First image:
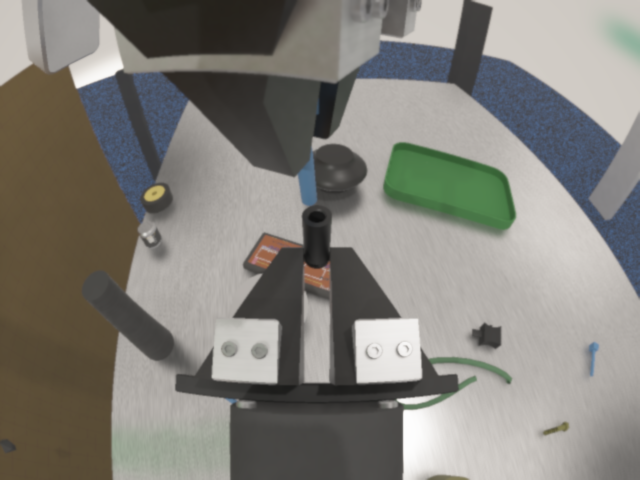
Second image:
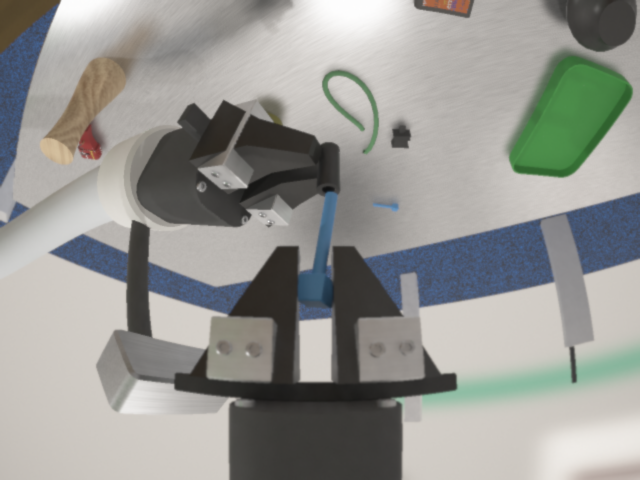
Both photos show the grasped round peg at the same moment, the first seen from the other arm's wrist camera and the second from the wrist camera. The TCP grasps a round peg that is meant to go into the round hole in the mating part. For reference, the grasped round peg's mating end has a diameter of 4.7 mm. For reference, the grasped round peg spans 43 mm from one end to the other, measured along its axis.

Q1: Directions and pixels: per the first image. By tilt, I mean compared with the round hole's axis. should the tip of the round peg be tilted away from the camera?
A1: no

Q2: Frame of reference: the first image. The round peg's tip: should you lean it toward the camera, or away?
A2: toward
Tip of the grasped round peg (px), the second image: [331, 195]

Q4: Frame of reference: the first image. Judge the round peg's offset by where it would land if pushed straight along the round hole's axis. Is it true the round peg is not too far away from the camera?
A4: No

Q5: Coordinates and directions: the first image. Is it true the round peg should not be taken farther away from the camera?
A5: Yes
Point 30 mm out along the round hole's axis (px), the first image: [316, 131]
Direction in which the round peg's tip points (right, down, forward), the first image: [0.06, 0.54, 0.84]
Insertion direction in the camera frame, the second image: [0.03, -0.90, 0.43]
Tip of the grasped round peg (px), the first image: [309, 199]
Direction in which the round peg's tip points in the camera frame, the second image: [0.16, -0.89, 0.43]

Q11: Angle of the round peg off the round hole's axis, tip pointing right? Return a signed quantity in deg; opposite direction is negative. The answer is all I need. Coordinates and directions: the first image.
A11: 3
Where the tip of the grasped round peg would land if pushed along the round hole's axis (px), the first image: [309, 210]
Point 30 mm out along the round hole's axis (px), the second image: [327, 260]
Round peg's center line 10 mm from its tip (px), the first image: [306, 176]
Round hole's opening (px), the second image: [328, 190]
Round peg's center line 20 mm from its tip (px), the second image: [323, 242]
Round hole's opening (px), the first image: [316, 215]
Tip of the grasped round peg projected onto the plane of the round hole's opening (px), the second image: [331, 186]

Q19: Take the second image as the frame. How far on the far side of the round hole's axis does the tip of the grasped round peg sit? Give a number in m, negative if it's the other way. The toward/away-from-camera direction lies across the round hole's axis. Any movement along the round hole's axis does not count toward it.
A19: -0.0031

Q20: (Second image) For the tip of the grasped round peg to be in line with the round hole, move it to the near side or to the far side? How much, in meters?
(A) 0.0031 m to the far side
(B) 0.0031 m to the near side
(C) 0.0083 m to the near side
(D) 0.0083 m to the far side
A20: A

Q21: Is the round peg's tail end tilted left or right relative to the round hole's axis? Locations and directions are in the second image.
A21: Left
